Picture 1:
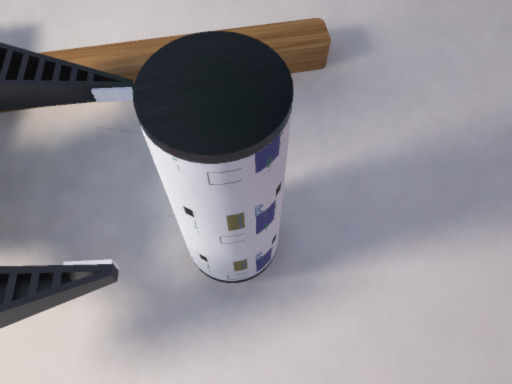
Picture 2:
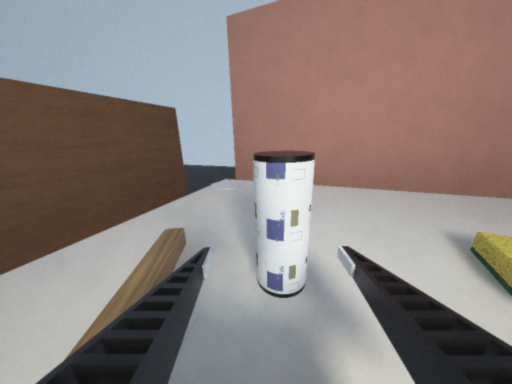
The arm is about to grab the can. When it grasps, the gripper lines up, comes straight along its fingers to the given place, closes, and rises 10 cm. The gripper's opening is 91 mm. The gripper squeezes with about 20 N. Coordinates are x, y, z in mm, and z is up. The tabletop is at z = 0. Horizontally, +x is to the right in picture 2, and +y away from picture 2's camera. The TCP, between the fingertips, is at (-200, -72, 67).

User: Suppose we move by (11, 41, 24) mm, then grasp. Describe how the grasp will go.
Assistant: It's held firmly, and lifts cleanly.

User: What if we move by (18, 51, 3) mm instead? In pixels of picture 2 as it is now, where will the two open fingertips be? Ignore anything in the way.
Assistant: (243, 218) and (333, 217)

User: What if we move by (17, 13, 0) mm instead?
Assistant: (238, 241) and (351, 240)
